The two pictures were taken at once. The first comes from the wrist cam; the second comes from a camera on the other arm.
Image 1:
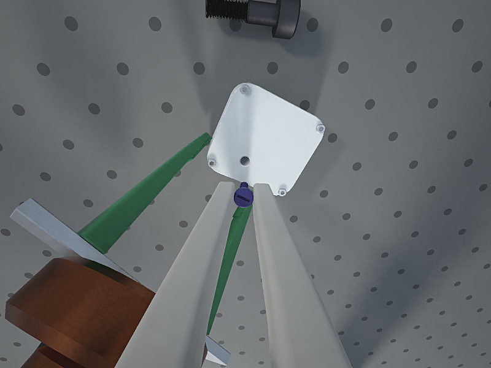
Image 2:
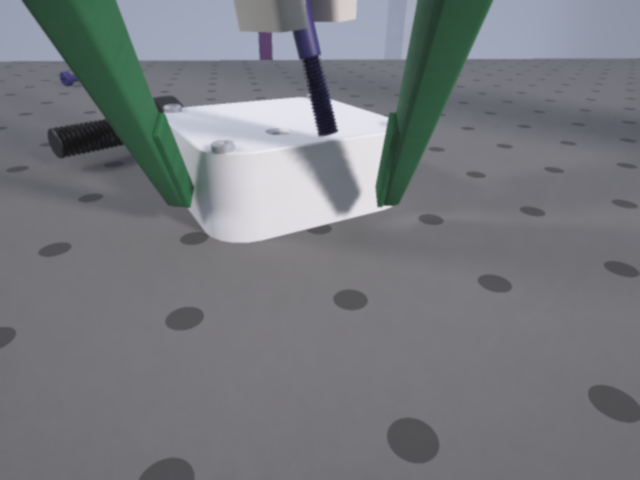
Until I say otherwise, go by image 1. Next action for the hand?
Tilt the grasped screw's back end 15.3 degrees farther from the camera, pivoting on its leading end. Move the grasped screw 3.7 mm right and 17.4 mm closer to the camera. Then slide it straight in.
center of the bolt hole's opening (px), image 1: (245, 161)
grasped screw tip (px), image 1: (244, 185)
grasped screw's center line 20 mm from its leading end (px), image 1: (243, 191)
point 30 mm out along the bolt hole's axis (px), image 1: (248, 178)
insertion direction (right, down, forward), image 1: [-0.07, -0.42, 0.90]
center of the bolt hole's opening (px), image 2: (279, 131)
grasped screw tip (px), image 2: (328, 133)
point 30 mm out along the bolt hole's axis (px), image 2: (276, 17)
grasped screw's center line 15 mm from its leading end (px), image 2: (314, 76)
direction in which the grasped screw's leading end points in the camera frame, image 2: [0.24, 0.89, 0.39]
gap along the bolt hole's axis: 2.2 mm
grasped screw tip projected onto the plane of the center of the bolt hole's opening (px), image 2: (328, 141)
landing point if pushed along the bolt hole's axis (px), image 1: (244, 184)
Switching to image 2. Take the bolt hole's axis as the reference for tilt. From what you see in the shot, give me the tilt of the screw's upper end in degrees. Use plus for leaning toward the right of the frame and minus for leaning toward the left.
-14.5°
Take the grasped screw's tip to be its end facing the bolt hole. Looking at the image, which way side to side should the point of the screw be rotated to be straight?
Left
